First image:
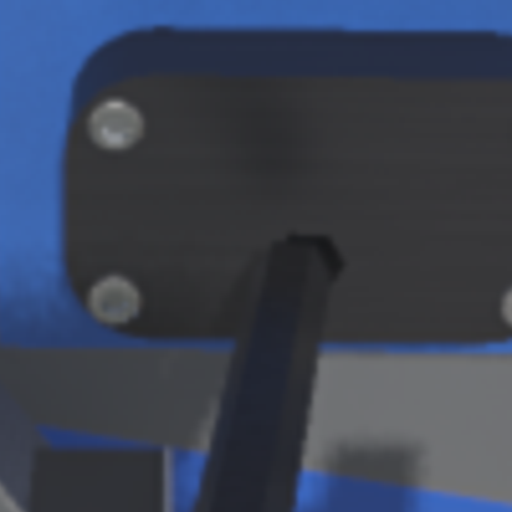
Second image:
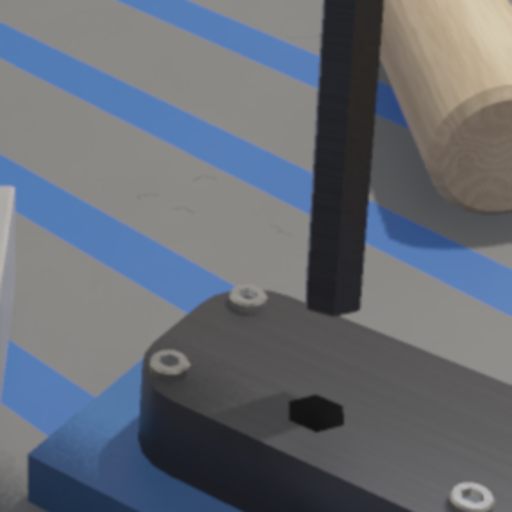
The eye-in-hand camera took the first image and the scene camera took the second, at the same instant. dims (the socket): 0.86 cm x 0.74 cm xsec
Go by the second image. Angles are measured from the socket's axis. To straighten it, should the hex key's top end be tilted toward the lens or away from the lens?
Toward the lens, 9 degrees.

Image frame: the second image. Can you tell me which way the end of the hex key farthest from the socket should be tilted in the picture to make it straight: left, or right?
Right

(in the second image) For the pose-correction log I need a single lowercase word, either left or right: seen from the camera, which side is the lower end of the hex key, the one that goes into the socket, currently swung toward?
right

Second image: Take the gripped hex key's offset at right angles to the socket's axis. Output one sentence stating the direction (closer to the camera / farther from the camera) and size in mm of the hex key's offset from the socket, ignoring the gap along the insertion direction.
The hex key is 6 mm farther from the camera.
